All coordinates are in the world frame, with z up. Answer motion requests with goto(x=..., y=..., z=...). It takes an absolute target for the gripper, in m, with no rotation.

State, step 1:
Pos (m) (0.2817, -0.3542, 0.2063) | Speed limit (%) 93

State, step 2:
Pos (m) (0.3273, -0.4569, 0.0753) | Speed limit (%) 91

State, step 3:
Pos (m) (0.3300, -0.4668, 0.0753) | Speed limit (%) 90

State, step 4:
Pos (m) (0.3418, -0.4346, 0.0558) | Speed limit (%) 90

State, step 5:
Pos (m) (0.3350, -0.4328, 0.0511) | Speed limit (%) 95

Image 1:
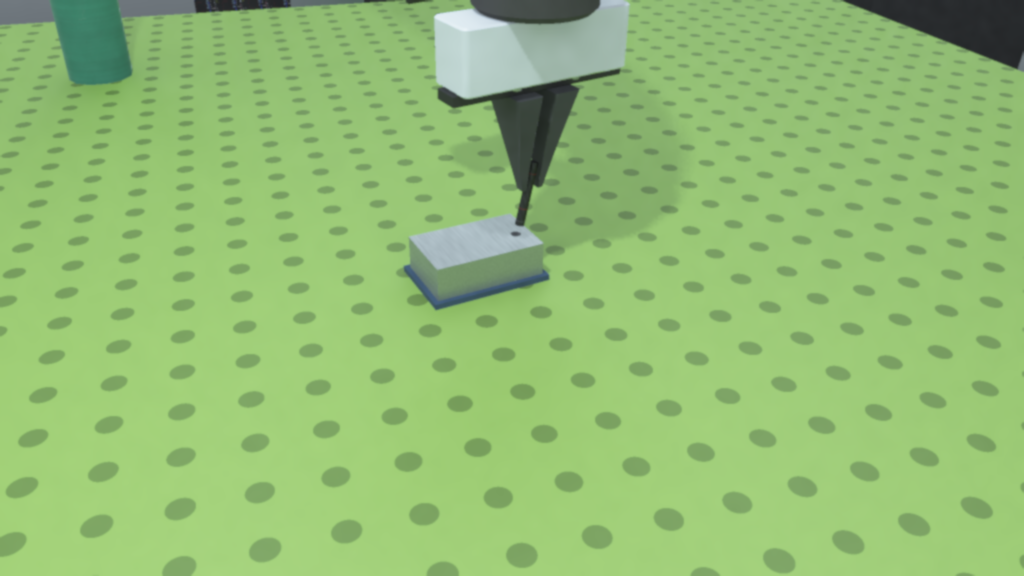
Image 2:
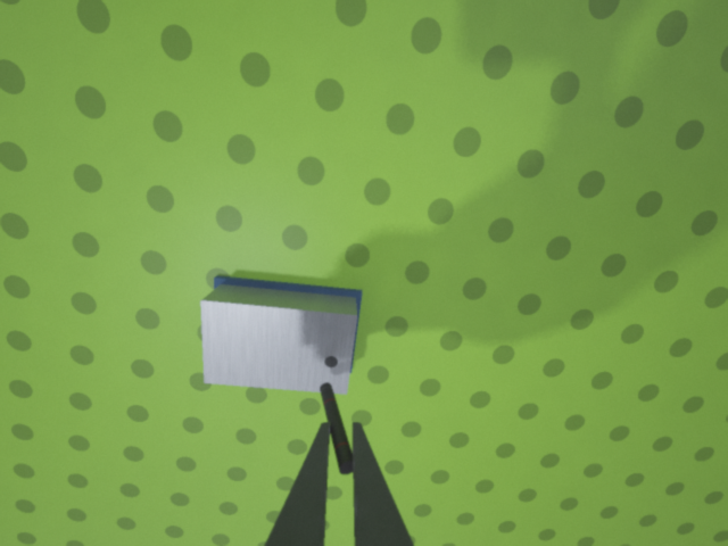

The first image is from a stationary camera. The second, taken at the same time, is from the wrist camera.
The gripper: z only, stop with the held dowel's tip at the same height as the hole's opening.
goto(x=0.3350, y=-0.4328, z=0.0422)
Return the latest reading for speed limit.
95%
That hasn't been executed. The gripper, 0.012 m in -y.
goto(x=0.3350, y=-0.4448, z=0.0511)
